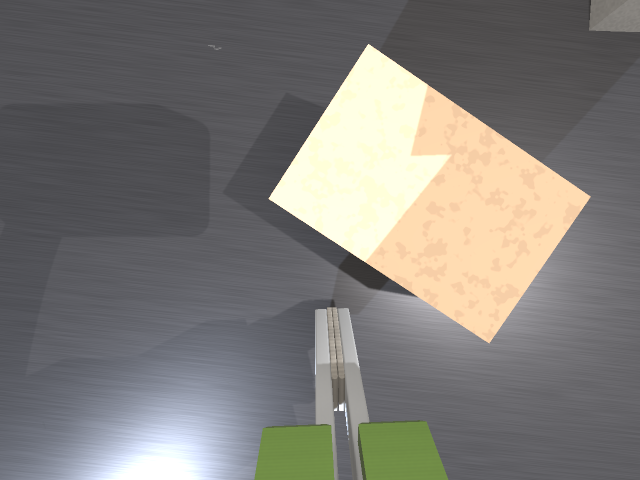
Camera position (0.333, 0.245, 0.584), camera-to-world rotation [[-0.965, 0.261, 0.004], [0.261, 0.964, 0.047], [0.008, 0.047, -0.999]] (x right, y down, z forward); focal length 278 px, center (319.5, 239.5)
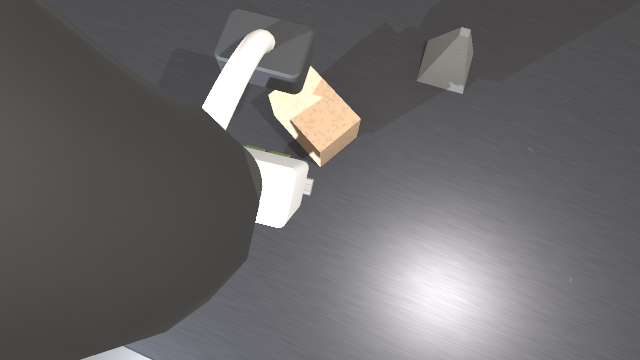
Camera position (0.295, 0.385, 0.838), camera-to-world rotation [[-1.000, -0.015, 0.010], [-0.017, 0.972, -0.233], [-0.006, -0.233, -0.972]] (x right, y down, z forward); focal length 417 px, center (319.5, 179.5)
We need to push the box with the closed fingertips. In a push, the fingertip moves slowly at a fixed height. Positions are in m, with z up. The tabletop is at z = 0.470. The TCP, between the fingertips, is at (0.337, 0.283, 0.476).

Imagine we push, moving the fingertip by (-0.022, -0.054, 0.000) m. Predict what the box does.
It slides, and turns clockwise by about 40° (seen from above).

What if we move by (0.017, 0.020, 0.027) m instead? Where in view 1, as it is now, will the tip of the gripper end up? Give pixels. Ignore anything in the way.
(298, 429)

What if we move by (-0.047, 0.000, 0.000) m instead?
(446, 290)
